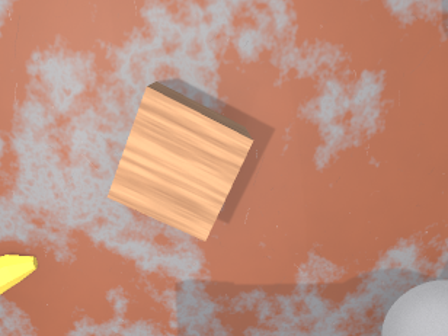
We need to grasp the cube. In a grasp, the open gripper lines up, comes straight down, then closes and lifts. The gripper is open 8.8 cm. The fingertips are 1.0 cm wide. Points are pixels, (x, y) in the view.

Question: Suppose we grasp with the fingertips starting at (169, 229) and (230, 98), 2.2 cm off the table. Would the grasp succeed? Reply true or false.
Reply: true
